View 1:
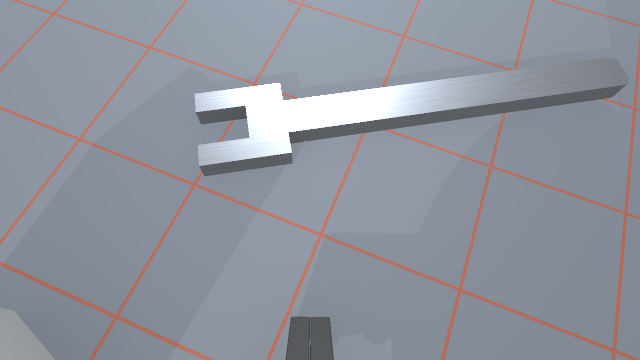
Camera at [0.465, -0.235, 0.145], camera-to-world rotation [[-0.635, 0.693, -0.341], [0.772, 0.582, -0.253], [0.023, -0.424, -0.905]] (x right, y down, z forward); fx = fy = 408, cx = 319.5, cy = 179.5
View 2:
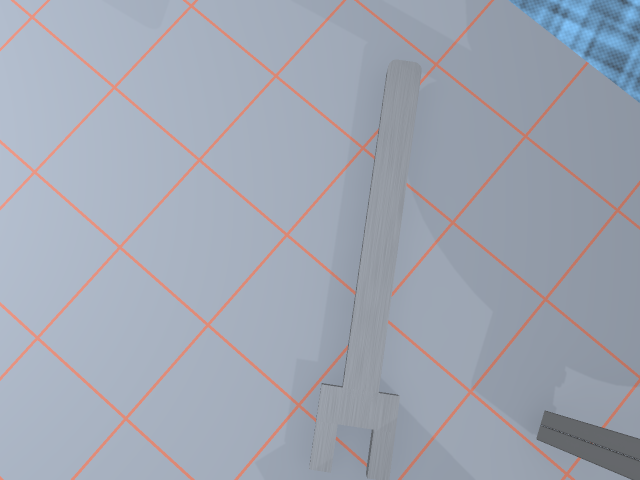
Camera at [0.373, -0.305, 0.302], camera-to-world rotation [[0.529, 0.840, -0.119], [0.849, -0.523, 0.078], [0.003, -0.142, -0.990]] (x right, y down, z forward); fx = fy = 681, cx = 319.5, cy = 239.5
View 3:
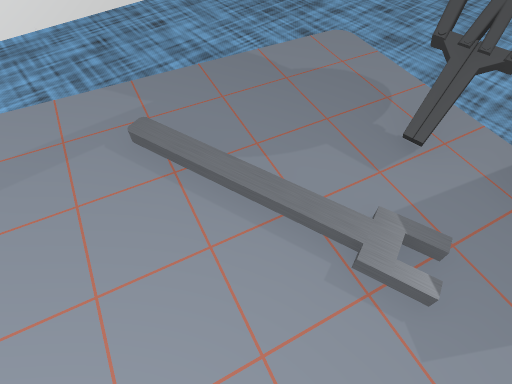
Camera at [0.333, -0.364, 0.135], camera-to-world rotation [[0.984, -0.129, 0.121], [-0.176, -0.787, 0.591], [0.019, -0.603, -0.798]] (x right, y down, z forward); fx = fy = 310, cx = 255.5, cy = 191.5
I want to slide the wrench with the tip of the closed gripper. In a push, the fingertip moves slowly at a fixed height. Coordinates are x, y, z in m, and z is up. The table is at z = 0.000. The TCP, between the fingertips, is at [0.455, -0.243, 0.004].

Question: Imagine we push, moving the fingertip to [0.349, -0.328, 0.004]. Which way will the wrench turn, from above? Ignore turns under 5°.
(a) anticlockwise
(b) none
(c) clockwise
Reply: c
